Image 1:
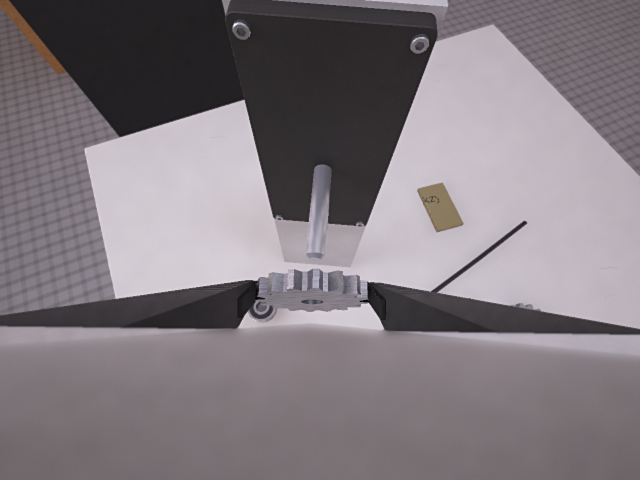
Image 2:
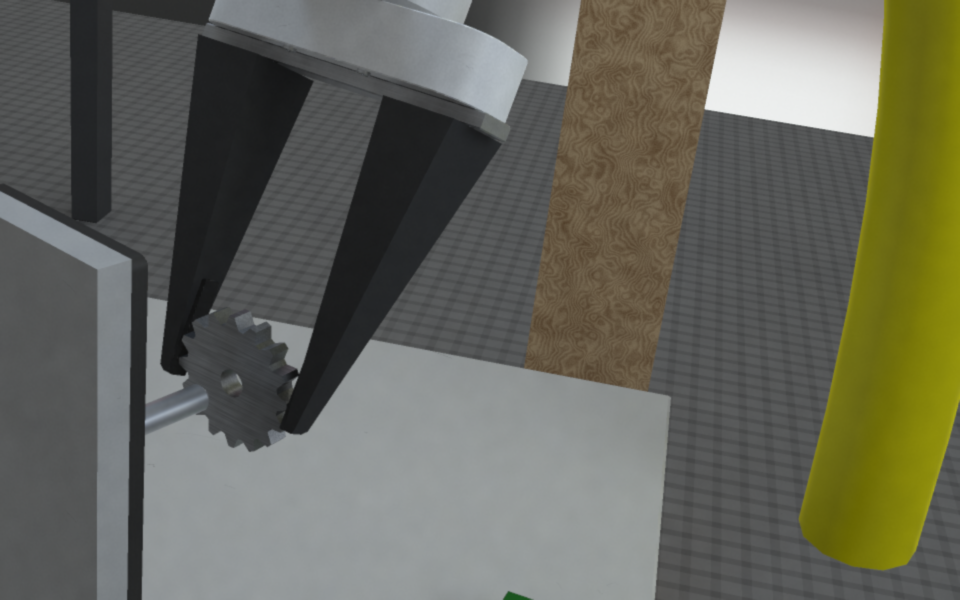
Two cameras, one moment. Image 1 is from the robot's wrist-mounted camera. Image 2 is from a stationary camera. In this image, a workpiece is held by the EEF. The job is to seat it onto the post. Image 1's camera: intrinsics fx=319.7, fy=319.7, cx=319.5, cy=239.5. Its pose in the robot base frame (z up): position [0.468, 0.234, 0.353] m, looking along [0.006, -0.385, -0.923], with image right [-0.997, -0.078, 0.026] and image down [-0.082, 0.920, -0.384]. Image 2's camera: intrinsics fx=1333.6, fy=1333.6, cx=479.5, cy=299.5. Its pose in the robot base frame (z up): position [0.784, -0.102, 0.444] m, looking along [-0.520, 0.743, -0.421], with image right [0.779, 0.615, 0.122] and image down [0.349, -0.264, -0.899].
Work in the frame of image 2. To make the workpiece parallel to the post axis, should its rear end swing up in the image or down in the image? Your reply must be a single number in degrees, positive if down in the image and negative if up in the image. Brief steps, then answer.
Leading end at (231, 383)
10 mm back along its center line: (250, 374)
If it were straight, that would be at (251, 375)
The difference has a component of 1.2 px up in the image
At about 2.7 px/mm, that's 1.2 / 2.7 = 0.4 mm
Its rear end leans asin(0.4 / 10) = 2° that way, so its leading end points down in the image
Answer: 2

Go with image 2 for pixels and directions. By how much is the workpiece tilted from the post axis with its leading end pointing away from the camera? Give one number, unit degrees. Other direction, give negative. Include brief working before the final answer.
Leading end at (231, 383)
10 mm back along its center line: (250, 374)
If it were straight, that would be at (251, 375)
The difference has a component of 0.9 px away from the camera
At about 1.68 px/mm, that's 0.9 / 1.68 = 0.5 mm
Its rear end leans asin(0.5 / 10) = 3° that way, so its leading end points toward the camera
Answer: -3
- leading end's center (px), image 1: (312, 285)
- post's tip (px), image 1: (314, 259)
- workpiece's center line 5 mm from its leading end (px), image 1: (312, 295)
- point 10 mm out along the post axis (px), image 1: (313, 278)
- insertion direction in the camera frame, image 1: [0.08, -0.92, 0.39]
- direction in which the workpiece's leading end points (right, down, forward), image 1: [0.01, -0.92, 0.39]
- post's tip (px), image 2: (203, 395)
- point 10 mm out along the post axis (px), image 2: (224, 386)
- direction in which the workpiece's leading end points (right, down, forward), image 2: [-0.56, 0.29, -0.78]
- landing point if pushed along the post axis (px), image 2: (203, 394)
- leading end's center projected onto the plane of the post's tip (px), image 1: (314, 259)
